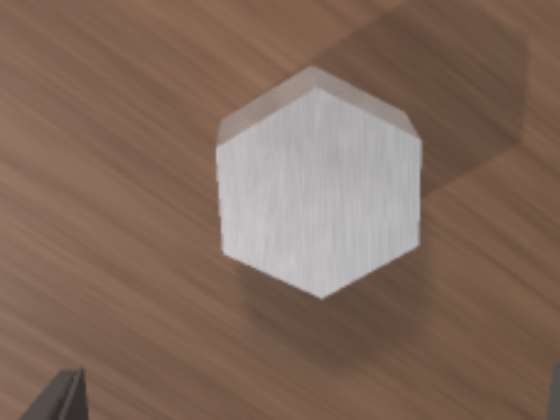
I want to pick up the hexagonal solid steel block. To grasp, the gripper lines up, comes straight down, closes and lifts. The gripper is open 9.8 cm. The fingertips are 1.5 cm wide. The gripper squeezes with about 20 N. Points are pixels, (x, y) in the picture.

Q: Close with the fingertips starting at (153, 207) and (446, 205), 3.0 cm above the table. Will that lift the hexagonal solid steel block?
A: No.
